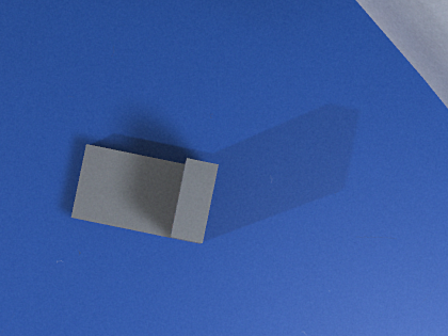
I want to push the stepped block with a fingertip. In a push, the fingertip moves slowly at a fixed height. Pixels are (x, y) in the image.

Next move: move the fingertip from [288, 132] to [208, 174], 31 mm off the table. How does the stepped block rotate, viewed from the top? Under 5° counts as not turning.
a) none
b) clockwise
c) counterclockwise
a
